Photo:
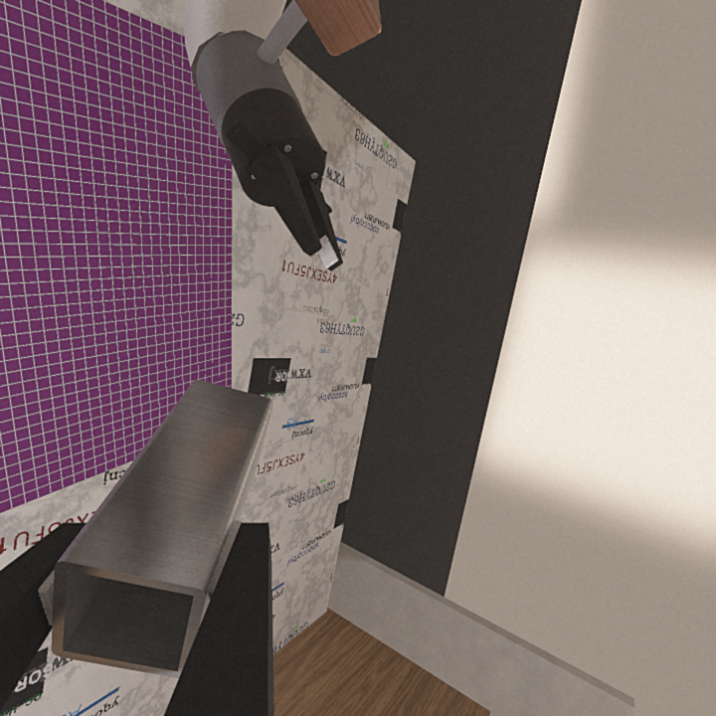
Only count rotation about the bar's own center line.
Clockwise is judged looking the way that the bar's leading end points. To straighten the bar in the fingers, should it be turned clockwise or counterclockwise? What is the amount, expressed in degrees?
16 deg counterclockwise
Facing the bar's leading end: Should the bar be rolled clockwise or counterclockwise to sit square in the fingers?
clockwise
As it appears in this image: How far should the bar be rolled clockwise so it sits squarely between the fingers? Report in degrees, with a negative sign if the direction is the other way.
-16
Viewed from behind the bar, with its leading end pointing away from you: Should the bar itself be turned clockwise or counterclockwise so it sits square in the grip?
counterclockwise
